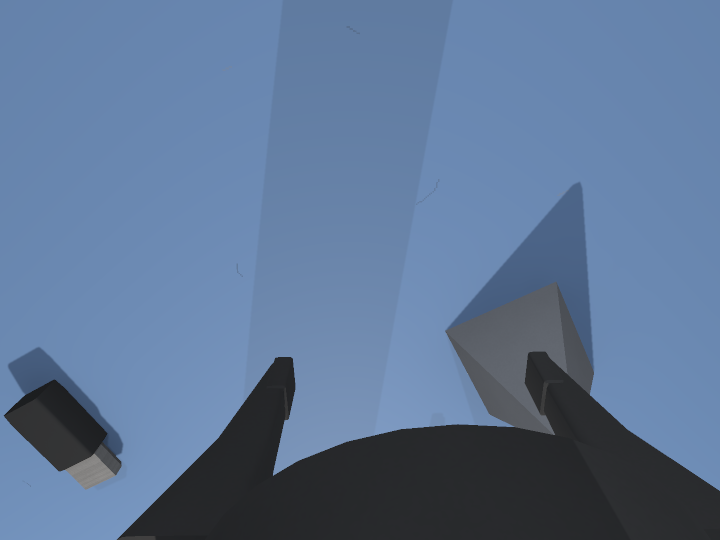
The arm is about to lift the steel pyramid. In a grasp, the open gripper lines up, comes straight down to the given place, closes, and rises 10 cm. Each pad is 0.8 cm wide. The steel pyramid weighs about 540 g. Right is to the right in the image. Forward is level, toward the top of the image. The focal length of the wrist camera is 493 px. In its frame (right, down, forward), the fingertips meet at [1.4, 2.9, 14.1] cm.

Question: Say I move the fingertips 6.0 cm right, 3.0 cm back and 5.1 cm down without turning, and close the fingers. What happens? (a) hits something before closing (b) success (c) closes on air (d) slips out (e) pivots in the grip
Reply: d

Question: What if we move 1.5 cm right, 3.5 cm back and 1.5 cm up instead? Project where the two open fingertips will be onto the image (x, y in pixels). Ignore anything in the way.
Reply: [344, 504] and [576, 500]

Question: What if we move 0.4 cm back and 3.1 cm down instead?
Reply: [307, 331] and [498, 327]

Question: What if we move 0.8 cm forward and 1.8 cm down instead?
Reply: [300, 317] and [512, 312]

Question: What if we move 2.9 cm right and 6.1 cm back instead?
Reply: [390, 526] and [589, 523]
